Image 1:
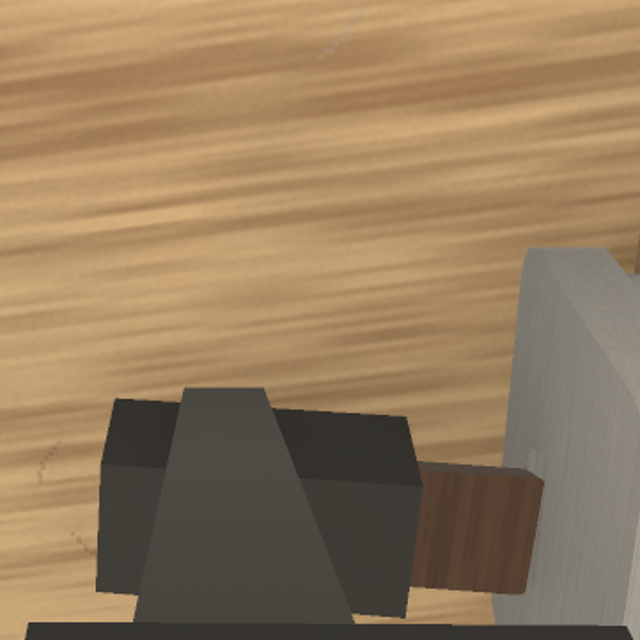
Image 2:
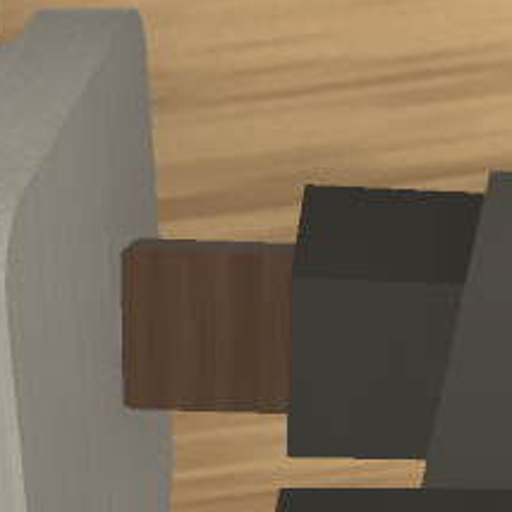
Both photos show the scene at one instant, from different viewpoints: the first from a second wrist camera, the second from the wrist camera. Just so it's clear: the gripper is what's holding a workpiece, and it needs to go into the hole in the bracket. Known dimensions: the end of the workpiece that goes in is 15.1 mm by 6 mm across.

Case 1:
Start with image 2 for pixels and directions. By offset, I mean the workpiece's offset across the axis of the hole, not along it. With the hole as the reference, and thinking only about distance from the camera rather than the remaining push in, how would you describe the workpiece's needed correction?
Further from the camera
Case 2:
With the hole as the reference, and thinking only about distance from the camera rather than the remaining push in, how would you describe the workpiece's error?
Closer to the camera than the target
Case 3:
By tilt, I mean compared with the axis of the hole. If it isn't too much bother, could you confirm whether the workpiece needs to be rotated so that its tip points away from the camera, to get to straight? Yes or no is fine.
Yes
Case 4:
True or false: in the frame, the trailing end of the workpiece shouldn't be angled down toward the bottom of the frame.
True
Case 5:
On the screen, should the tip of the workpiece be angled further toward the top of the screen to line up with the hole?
No
